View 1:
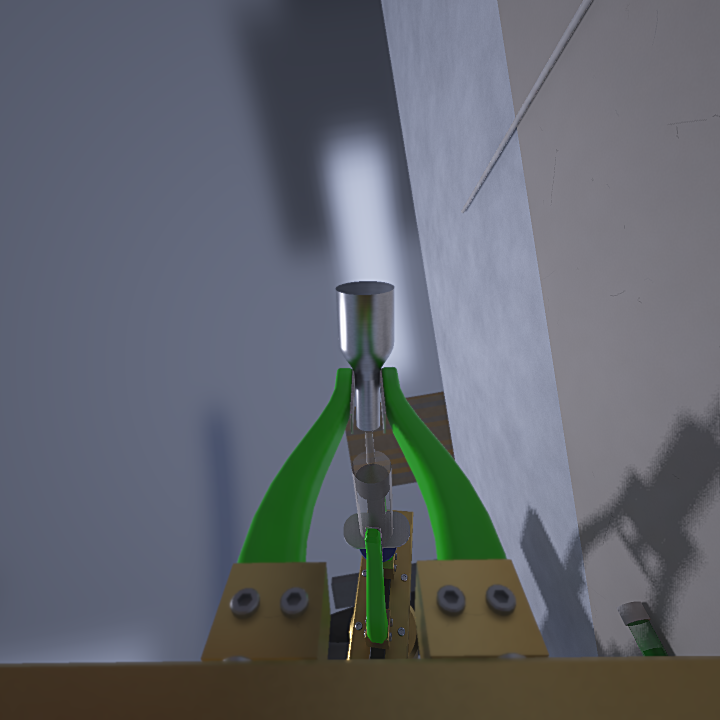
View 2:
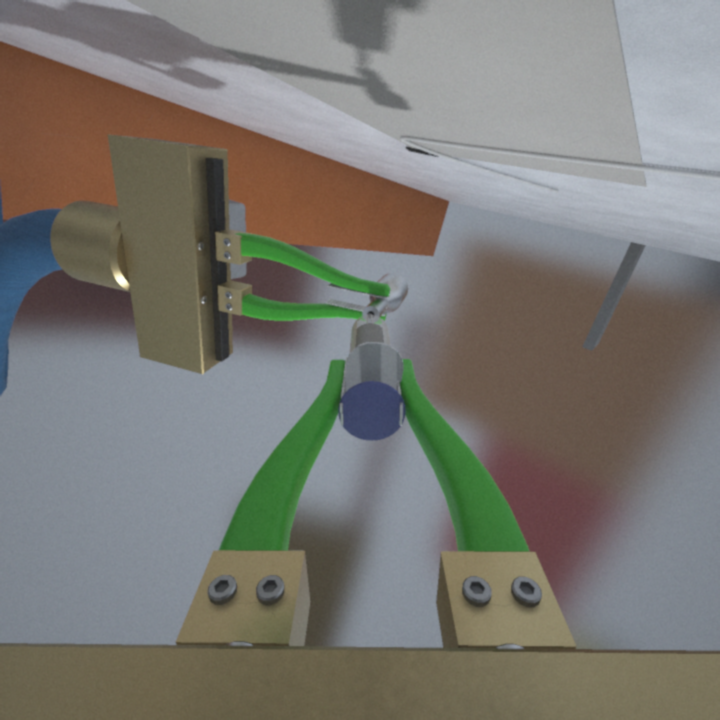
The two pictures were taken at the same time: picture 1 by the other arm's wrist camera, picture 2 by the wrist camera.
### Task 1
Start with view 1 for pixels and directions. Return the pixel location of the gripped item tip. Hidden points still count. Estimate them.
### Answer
(368, 430)
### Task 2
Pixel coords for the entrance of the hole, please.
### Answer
(368, 424)
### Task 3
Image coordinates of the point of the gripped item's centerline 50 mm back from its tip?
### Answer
(374, 497)
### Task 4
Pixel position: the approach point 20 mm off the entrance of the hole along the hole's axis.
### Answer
(369, 463)
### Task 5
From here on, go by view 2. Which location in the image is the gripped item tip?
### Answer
(369, 316)
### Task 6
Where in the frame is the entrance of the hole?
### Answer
(370, 314)
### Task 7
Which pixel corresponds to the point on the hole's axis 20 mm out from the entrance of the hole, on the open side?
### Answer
(360, 327)
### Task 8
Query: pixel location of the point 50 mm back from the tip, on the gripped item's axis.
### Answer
(370, 353)
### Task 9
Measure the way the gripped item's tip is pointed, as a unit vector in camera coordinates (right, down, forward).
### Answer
[0.01, -0.42, 0.91]
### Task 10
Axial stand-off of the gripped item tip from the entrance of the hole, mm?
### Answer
3 mm
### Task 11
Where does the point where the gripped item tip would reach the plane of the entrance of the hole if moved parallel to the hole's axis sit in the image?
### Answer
(370, 314)
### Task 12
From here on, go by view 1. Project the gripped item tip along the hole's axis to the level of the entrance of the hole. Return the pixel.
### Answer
(368, 424)
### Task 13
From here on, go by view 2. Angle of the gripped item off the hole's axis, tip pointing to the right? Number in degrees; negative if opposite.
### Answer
-16
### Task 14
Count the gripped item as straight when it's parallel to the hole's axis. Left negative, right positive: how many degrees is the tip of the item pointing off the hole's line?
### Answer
-16°
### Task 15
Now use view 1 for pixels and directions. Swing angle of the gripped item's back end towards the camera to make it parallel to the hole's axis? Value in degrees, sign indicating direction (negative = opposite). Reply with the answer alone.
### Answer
15
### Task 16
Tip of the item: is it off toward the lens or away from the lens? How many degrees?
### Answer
Toward the lens, 15°
